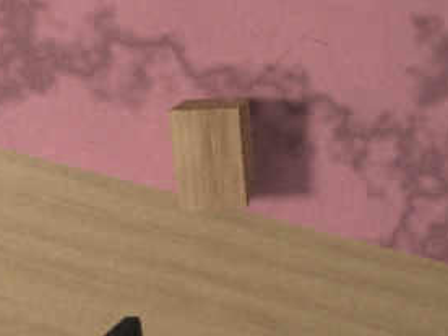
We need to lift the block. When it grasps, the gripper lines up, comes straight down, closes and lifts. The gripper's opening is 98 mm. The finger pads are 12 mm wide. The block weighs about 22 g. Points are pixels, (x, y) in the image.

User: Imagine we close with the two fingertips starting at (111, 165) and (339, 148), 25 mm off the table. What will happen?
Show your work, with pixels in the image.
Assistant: Way in: clear.
The fingers overlap it by 4 mm from their tips.
Width at the pads: 28 mm
Once gripped, the pads press on it head-on.
Weight: about 22 g
Center of mass: (215, 152), 0 mm horizontally from the middle of where it's gripped
The pads can hold that.
Answer: It's held firmly, and lifts cleanly.
